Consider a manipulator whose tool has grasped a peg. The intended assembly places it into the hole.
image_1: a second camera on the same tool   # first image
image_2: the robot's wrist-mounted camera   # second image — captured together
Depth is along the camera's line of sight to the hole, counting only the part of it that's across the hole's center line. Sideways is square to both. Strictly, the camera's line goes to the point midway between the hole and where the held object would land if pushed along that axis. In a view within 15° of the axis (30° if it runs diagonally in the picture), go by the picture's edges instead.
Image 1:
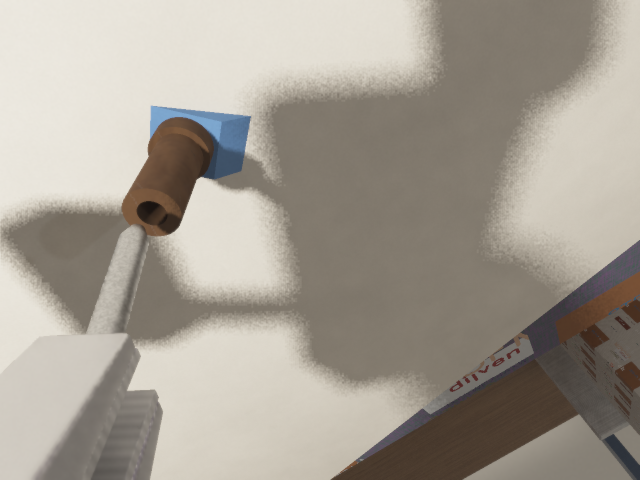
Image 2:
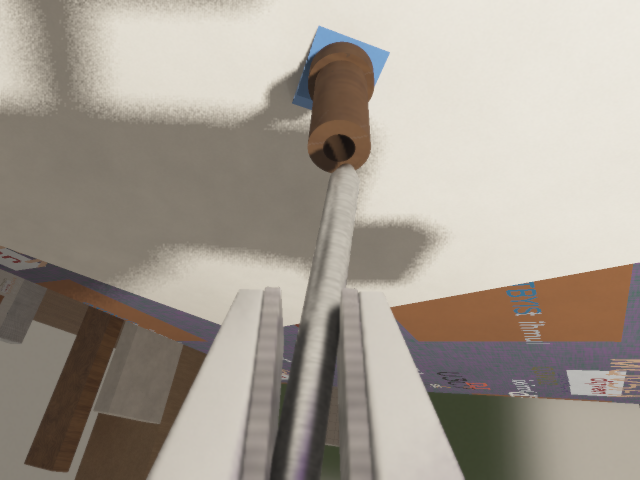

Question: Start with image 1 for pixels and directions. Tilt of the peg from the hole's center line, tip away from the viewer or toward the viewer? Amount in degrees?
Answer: 2.7° toward
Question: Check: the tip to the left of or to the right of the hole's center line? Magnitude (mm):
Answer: 1.4 mm left
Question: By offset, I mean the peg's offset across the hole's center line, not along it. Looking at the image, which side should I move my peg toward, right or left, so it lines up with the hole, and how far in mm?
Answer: Right, 1.4 mm
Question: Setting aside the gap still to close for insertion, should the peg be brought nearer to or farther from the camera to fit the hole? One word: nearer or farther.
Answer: farther
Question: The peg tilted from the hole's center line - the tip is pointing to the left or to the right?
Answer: left
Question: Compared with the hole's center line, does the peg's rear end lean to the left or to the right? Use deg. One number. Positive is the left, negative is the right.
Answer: -5.9
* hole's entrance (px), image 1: (152, 213)
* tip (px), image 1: (137, 229)
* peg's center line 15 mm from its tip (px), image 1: (122, 278)
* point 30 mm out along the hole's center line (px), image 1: (109, 303)
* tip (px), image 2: (346, 169)
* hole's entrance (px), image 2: (339, 148)
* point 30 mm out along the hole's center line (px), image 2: (336, 244)
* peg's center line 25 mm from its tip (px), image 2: (330, 261)
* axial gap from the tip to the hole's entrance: 8.5 mm
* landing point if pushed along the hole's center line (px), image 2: (346, 146)
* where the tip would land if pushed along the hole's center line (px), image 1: (148, 207)
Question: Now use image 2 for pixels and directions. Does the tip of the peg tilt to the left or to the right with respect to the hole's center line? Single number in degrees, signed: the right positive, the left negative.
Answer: 5.8
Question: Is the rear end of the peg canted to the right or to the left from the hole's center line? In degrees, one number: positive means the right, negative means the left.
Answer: -5.8
